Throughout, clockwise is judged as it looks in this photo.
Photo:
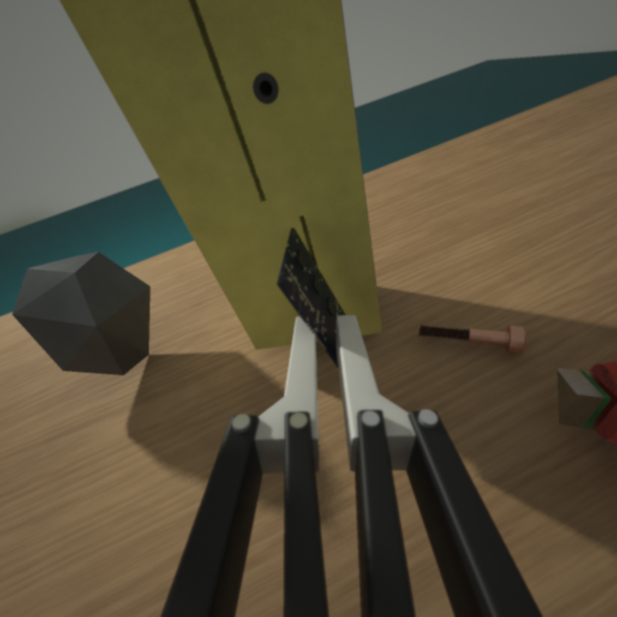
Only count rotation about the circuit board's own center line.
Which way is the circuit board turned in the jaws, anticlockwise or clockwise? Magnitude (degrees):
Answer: Anticlockwise, 25.5 degrees
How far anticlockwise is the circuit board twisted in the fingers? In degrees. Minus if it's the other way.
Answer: 25.5
